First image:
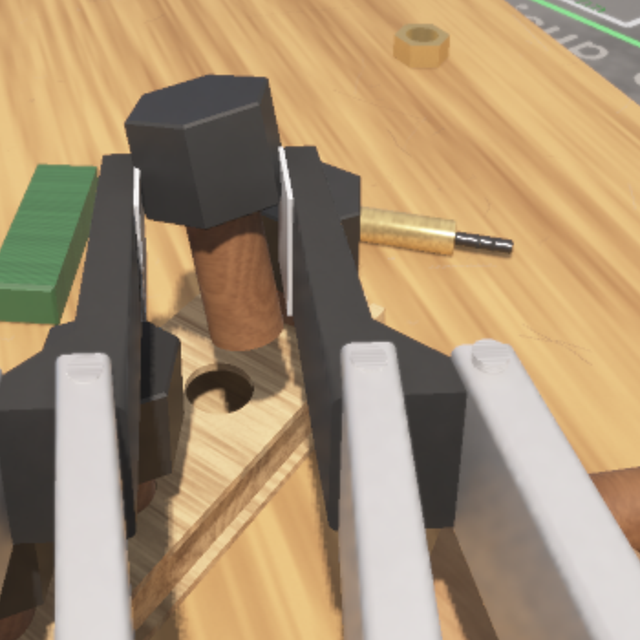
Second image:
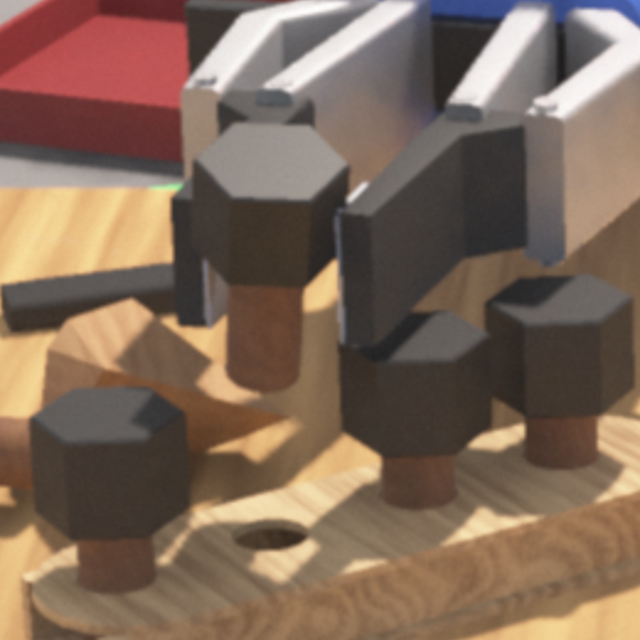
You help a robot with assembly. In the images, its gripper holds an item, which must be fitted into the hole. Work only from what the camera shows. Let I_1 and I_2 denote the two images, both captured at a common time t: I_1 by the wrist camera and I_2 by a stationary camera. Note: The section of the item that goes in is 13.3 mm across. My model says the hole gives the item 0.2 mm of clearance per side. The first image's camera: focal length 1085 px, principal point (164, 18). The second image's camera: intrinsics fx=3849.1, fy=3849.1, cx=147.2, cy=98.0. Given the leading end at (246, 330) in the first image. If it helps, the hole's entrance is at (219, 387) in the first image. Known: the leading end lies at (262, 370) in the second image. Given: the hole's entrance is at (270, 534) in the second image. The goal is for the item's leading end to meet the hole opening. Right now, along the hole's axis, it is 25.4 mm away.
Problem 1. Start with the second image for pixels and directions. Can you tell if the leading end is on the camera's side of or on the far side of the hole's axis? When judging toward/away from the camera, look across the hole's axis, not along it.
far side
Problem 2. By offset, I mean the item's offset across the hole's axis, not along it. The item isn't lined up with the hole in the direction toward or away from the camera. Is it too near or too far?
Too far
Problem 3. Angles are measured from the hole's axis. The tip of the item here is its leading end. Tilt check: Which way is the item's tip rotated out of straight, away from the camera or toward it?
The tip is rotated 14.9° away from the camera.
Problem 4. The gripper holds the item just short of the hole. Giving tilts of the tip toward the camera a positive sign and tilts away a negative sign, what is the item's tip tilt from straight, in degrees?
-14.9°
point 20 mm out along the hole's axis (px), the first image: (216, 308)
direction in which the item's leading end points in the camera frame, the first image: [0.21, 0.95, 0.23]
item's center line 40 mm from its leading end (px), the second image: (270, 180)
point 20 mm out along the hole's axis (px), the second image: (265, 428)
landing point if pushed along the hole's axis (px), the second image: (268, 503)
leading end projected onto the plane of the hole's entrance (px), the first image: (248, 434)
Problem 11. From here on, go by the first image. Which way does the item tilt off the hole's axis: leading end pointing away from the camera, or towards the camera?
towards
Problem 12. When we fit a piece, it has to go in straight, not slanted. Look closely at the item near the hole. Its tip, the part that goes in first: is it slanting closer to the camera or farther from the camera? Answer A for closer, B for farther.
A
